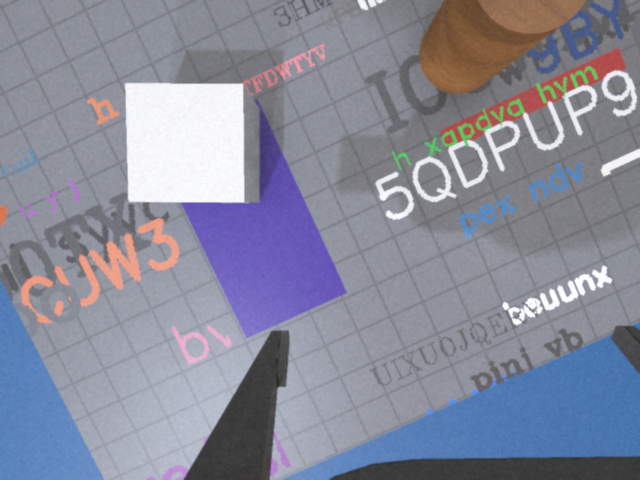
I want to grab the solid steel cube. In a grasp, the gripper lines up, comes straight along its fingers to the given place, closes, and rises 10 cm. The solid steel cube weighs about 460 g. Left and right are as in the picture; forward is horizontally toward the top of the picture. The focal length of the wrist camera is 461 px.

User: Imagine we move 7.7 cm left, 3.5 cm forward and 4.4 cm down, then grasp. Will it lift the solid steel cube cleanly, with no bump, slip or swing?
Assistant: Yes

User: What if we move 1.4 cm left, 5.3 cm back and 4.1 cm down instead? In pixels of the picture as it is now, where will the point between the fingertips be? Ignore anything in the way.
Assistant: [373, 447]

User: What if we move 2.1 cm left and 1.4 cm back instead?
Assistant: [367, 389]

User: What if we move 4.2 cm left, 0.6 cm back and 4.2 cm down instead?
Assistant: [294, 315]

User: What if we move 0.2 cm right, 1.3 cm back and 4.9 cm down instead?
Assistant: [416, 330]

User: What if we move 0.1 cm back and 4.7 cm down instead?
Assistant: [413, 299]

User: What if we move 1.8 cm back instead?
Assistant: [448, 403]

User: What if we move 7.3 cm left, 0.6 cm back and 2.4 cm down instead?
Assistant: [189, 328]

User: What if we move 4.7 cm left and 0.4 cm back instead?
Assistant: [262, 349]
